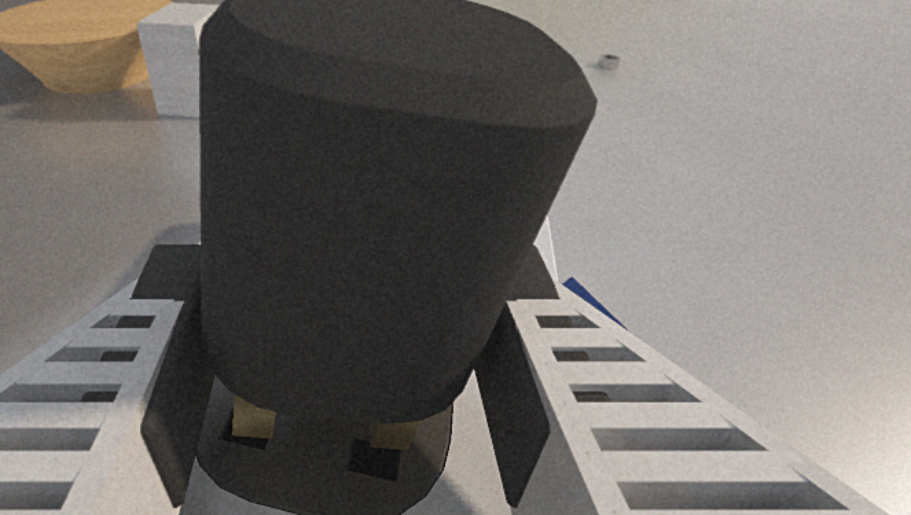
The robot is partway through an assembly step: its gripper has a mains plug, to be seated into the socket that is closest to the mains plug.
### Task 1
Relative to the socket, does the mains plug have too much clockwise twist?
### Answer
No.
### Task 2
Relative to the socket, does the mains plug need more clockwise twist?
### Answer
Yes.
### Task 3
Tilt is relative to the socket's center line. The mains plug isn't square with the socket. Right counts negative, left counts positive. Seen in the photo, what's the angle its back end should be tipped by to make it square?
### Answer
9°
